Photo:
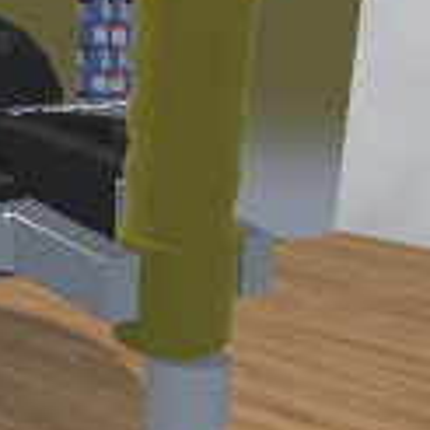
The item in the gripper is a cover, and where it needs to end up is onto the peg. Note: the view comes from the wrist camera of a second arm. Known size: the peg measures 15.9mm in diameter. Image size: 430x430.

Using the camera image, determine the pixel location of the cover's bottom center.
(171, 335)
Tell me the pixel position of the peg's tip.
(188, 356)
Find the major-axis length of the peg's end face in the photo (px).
85
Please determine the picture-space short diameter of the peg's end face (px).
23
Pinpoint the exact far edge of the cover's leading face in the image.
(172, 312)
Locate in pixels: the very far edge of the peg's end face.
(189, 345)
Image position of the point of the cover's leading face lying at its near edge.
(168, 360)
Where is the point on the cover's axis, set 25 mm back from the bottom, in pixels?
(180, 197)
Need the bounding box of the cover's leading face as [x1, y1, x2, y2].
[112, 312, 229, 360]
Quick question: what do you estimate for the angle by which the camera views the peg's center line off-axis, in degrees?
74
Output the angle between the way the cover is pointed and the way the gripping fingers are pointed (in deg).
93
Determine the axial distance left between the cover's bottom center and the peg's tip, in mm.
3.9
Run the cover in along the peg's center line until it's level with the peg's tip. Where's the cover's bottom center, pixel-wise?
(169, 355)
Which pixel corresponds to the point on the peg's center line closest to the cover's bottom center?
(190, 336)
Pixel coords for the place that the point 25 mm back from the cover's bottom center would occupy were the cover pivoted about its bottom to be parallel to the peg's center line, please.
(179, 192)
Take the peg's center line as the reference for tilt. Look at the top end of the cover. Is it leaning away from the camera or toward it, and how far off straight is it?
Toward the camera, 9 degrees
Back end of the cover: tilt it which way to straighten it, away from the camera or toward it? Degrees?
Away from the camera, 9°
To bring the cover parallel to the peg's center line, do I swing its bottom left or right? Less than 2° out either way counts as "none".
none
